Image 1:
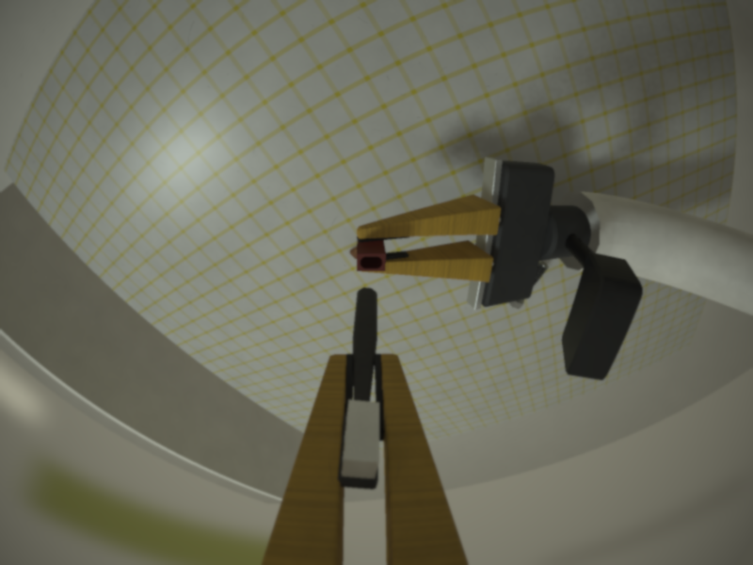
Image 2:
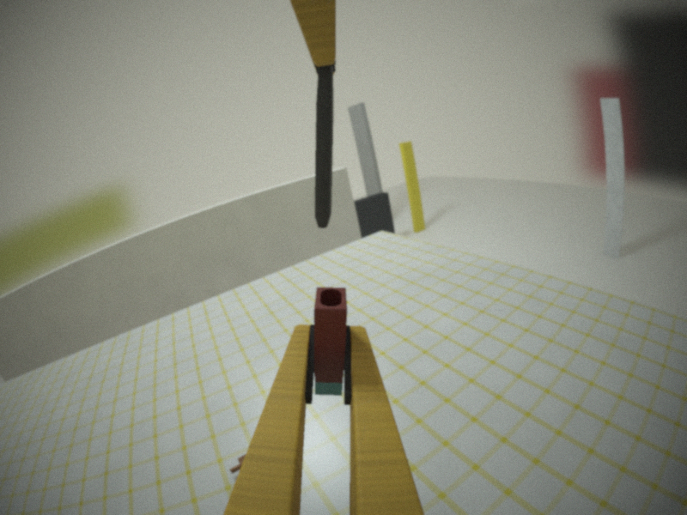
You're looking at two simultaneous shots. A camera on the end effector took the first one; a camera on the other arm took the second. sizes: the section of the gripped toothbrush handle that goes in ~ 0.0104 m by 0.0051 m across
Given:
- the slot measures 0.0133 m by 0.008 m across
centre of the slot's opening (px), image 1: (371, 262)
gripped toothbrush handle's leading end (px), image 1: (367, 290)
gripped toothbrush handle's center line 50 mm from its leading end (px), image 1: (364, 352)
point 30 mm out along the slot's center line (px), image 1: (372, 287)
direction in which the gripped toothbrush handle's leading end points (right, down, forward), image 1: [0.04, -0.48, 0.88]
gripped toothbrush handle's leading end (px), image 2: (323, 225)
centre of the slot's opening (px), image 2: (331, 297)
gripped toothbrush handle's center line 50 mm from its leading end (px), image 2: (325, 79)
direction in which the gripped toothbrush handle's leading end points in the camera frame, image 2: [-0.02, 0.94, 0.35]
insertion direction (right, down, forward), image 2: [-0.02, 0.92, 0.38]
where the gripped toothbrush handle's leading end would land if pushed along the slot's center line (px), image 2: (322, 293)
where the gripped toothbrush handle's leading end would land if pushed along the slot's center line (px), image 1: (366, 267)
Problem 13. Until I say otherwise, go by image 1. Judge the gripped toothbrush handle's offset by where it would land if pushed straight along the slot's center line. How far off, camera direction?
3 mm too far from the camera.
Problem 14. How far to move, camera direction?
3 mm toward the camera.
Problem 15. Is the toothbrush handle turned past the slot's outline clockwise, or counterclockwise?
clockwise
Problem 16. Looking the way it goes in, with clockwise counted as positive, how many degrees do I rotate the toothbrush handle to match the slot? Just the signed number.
-6
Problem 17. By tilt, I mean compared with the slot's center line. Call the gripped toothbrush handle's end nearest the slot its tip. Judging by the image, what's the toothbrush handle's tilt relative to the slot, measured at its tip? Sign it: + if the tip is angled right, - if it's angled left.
2°
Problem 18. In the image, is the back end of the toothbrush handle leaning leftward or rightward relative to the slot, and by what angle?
Leftward, 2°
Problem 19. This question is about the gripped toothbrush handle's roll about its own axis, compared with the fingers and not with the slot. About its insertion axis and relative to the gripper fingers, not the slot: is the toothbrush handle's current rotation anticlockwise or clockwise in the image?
clockwise
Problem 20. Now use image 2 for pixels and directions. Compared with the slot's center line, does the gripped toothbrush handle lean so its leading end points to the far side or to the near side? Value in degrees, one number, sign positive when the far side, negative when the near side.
-2
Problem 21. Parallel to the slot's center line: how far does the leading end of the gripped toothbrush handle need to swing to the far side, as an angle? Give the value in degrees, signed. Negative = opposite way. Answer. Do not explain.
2
